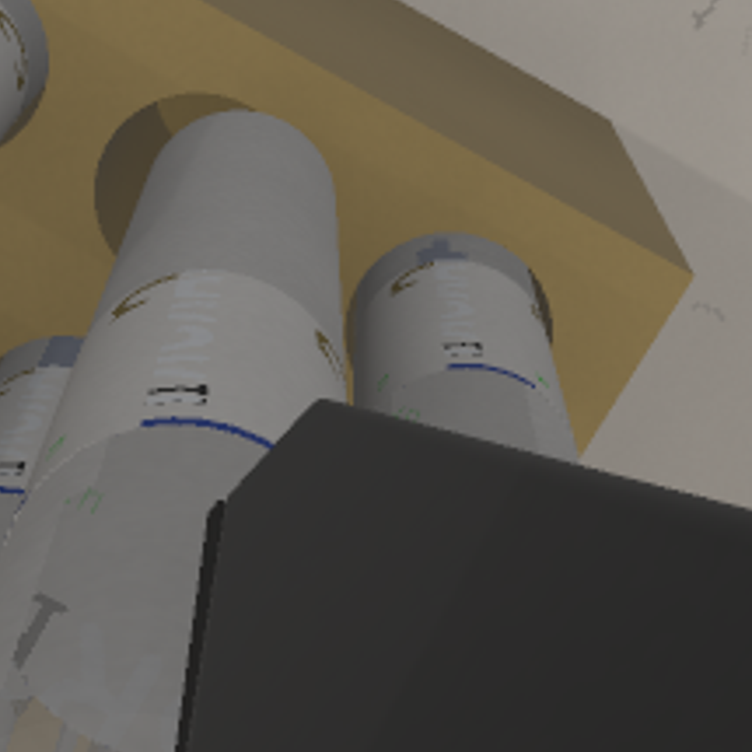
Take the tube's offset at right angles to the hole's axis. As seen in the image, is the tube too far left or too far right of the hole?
Too far right
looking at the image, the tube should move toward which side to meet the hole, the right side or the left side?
the left side
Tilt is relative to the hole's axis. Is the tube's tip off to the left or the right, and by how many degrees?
The left, 2°
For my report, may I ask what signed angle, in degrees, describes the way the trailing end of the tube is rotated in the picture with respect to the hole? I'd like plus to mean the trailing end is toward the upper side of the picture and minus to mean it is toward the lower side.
+2°
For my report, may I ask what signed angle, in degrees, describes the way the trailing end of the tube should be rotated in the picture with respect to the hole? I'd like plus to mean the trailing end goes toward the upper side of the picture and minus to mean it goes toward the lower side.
-2°
